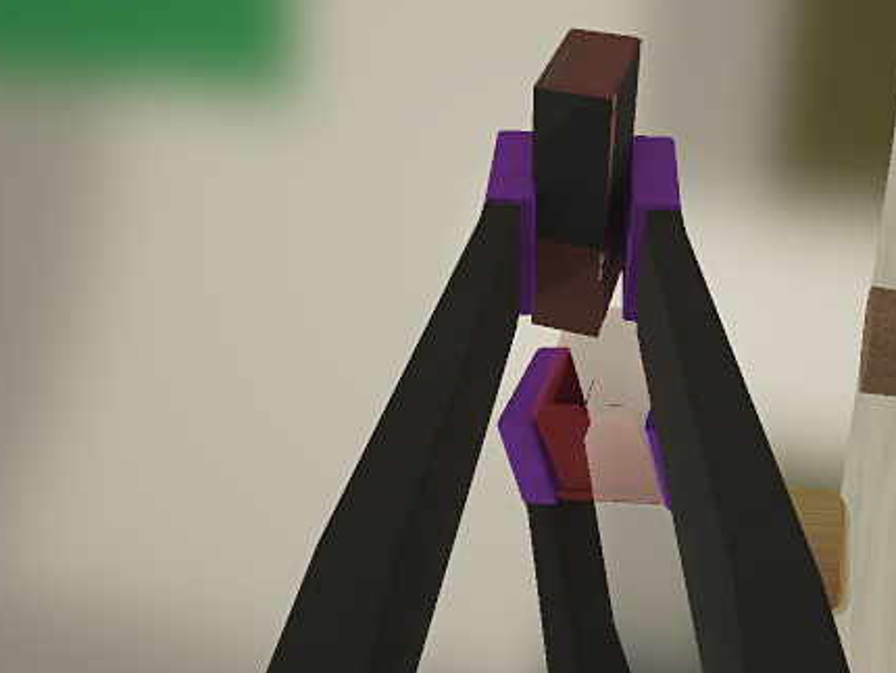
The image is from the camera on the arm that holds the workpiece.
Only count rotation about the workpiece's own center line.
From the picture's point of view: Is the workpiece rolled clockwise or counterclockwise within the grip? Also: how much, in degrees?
13° clockwise
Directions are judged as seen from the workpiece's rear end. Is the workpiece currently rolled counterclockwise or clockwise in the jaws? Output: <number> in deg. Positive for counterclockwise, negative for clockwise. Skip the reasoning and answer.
-13
